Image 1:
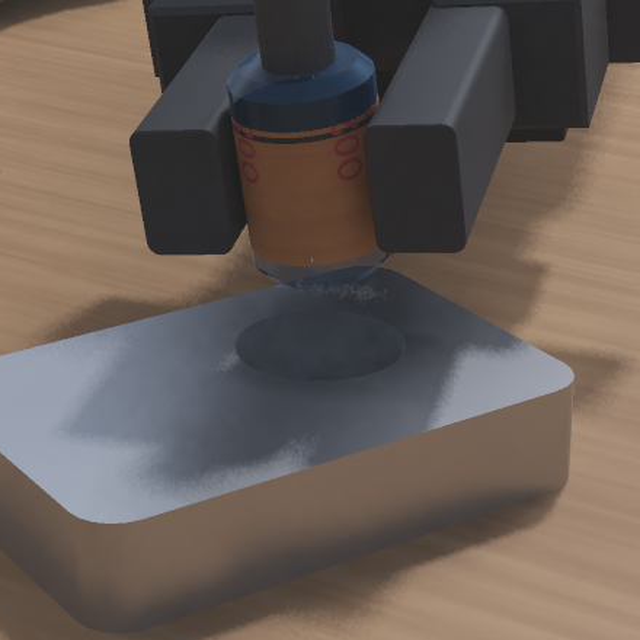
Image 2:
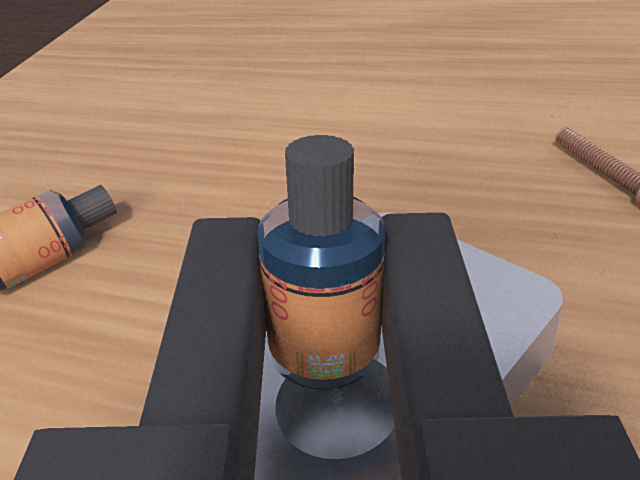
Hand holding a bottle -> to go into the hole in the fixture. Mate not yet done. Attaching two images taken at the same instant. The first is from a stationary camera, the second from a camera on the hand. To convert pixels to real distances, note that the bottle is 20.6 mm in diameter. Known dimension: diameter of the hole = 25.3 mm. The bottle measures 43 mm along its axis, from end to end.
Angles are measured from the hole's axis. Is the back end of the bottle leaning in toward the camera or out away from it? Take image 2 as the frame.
away
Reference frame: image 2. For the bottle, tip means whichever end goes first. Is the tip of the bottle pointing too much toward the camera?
Yes
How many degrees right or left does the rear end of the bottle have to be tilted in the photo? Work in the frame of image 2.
6° left.
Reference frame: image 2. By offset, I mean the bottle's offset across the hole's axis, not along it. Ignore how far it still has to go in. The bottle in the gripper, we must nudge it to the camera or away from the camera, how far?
To the camera, 1.2 mm.
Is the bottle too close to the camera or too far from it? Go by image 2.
Too far
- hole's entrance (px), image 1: x=320, y=344
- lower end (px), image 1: x=325, y=262
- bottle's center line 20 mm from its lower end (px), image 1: x=308, y=134
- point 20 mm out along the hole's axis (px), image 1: x=319, y=217
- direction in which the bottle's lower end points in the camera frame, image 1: [0.12, 0.86, 0.50]
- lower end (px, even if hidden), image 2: x=324, y=354
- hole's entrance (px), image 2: x=337, y=401
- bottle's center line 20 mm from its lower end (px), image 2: x=322, y=270
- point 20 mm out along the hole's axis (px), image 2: x=326, y=335
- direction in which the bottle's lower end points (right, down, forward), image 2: [0.02, 0.81, 0.58]
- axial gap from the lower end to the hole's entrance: 13.5 mm
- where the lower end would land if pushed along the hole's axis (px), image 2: x=332, y=397
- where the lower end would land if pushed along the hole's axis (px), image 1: x=326, y=347
